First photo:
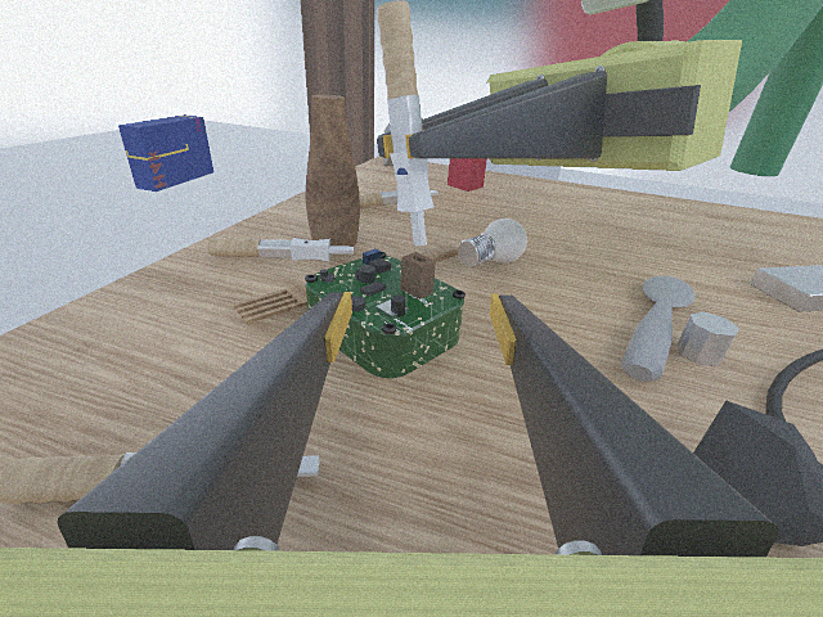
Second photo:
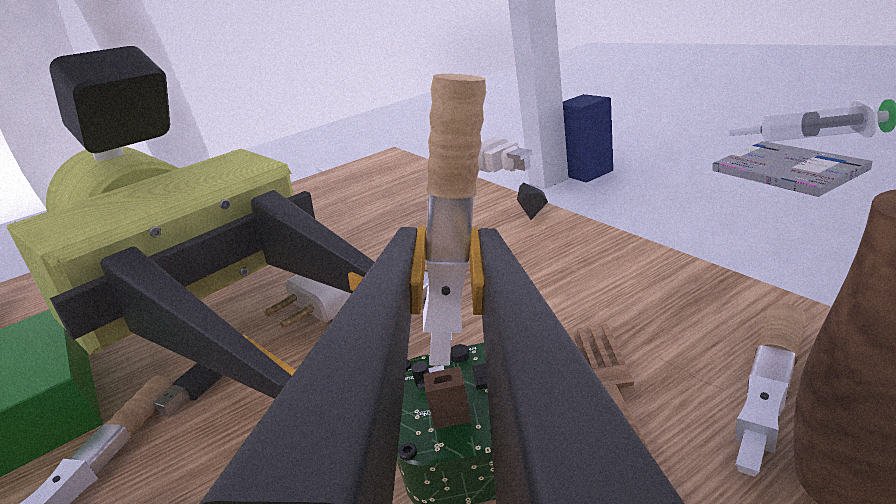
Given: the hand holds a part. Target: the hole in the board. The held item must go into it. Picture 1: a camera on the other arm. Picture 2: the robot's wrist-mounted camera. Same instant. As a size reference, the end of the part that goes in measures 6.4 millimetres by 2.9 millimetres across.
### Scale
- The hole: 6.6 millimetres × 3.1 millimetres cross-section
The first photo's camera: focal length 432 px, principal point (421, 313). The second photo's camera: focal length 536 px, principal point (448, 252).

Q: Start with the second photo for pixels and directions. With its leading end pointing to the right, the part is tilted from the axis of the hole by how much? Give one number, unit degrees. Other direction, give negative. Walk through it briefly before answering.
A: Leading end at (439, 362)
50 mm back along its center line: (449, 215)
If it were straight, that would be at (405, 219)
The difference has a component of 43.9 px to the right
At about 3.69 px/mm, that's 43.9 / 3.69 = 11.9 mm
Its upper end leans asin(11.9 / 50) = 14° that way, so its leading end points to the left
Answer: -14
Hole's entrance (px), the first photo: (418, 259)
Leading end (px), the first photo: (419, 244)
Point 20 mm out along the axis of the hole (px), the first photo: (421, 215)
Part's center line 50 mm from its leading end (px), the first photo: (405, 117)
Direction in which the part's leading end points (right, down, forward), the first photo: [0.11, 0.92, 0.38]
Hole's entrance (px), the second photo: (443, 379)
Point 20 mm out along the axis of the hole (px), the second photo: (431, 328)
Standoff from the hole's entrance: 6.8 mm
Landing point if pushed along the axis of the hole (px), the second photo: (443, 379)
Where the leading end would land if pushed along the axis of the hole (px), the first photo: (418, 259)
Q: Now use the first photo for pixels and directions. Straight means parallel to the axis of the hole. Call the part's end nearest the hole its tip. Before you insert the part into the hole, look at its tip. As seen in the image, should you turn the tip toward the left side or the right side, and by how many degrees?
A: The left side, 10 degrees
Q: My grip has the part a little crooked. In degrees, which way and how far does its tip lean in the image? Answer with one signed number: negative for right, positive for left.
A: -10°
